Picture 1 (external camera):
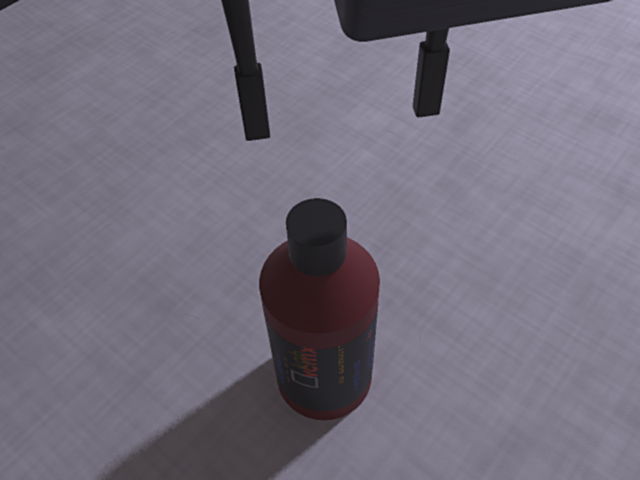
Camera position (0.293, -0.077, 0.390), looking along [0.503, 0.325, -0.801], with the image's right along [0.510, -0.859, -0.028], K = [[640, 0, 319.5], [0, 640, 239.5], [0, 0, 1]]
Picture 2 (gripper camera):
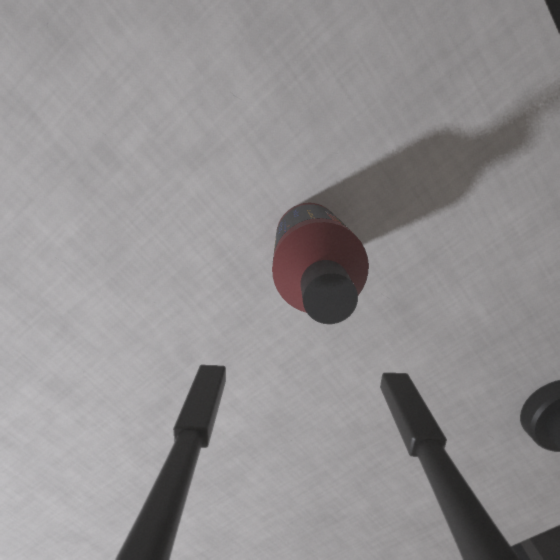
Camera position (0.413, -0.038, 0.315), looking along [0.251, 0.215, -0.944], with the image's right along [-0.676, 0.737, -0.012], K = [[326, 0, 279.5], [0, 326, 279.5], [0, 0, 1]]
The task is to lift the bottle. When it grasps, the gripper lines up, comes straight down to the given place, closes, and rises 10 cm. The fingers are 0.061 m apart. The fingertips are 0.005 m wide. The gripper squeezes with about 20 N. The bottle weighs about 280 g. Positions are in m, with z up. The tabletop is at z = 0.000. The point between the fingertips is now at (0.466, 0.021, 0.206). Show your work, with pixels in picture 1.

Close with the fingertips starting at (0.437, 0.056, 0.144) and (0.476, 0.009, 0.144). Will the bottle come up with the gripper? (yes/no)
Open fingertips: (252, 228) and (374, 211)
Their height above the table: 0.144 m
Way in: clear.
The fingers overlap it by 0.018 m from their tips.
They meet a corner or a slope.
That's too steep for friction to hold.
Answer: no
